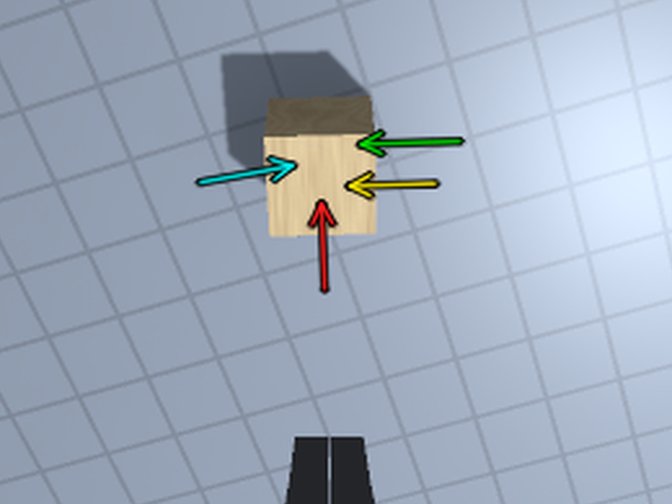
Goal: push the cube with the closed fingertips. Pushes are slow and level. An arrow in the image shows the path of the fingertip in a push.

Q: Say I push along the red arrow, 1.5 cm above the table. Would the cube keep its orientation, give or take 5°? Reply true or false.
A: true
